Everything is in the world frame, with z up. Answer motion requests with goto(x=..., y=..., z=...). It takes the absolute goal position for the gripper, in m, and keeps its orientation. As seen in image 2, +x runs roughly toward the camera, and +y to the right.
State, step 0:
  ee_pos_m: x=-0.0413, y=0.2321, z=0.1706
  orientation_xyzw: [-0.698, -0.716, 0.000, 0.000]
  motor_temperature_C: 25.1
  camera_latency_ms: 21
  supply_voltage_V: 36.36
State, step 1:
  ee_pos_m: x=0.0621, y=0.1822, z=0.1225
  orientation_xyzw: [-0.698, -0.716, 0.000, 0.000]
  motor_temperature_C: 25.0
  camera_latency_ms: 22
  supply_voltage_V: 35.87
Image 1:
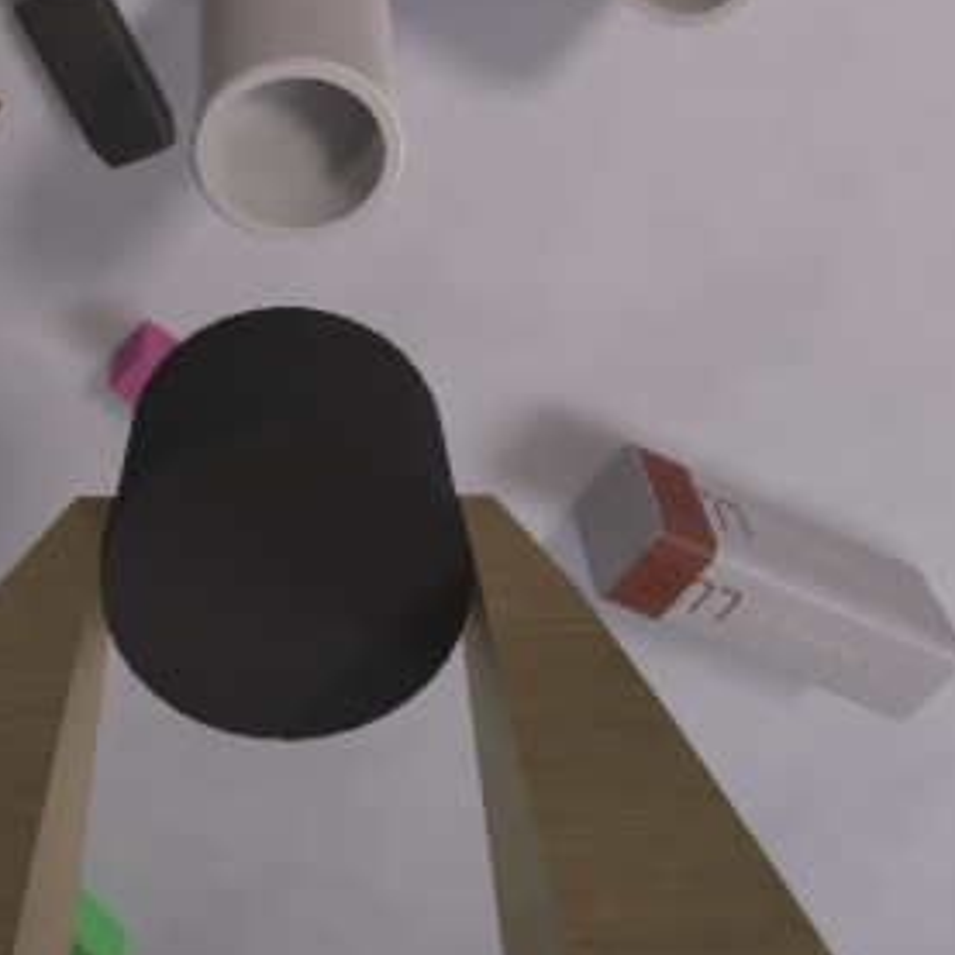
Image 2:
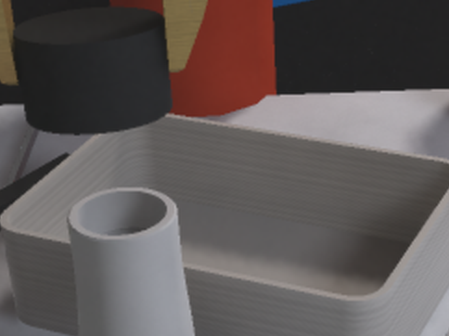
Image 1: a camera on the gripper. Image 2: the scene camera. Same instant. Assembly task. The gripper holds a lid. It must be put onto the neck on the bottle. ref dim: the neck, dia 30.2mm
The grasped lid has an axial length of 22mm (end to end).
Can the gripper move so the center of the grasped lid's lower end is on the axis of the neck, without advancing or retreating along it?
goto(x=0.0461, y=0.1835, z=0.1225)
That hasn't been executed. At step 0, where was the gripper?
x=-0.0413, y=0.2321, z=0.1706
